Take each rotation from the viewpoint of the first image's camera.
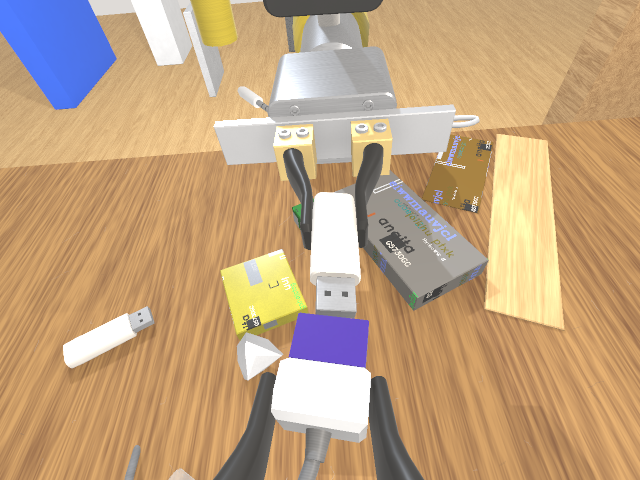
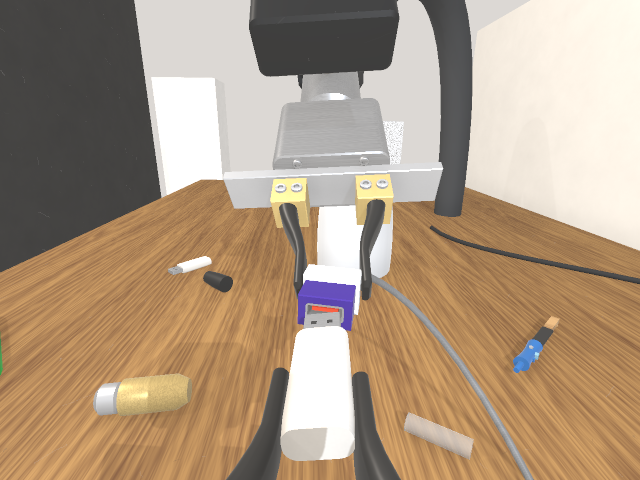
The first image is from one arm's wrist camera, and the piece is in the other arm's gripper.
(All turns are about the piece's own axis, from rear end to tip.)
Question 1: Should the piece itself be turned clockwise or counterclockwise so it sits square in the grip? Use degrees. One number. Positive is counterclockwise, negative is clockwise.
8.7

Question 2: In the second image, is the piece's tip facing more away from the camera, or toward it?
Away
